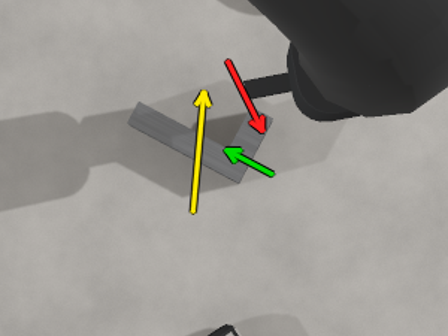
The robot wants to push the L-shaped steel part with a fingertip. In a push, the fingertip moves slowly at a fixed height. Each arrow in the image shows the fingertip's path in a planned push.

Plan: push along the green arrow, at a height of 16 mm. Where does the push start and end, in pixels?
From [271, 174] to [226, 150]

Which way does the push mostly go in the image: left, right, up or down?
left

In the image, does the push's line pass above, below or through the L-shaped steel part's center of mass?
Through it

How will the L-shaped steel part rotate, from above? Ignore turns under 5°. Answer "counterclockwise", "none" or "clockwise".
none
